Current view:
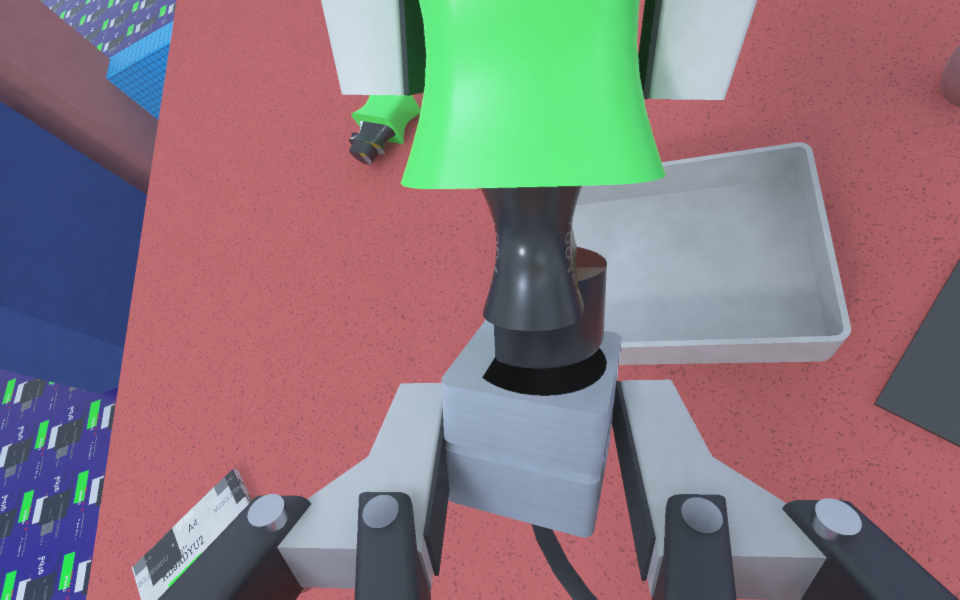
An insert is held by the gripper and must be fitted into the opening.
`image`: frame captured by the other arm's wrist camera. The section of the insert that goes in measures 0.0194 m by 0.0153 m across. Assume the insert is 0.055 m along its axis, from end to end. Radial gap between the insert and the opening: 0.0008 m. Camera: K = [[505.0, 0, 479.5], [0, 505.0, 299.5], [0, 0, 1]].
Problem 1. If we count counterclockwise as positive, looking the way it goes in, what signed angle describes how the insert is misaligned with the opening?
10°
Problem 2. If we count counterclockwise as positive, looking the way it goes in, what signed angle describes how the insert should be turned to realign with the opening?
-10°
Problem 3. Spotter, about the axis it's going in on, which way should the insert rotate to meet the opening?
Clockwise
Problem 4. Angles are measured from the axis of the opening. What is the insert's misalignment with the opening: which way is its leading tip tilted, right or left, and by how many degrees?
Right, 3 degrees
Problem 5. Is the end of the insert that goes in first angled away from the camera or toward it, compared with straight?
toward
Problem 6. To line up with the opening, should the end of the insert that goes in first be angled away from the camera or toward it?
away
